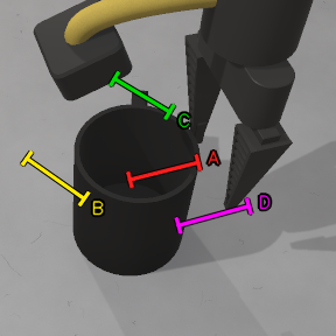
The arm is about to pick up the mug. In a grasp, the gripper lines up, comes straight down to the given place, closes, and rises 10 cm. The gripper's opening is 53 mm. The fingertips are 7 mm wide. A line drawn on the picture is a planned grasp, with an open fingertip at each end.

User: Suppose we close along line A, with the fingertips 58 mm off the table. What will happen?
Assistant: It's held firmly, and lifts cleanly.
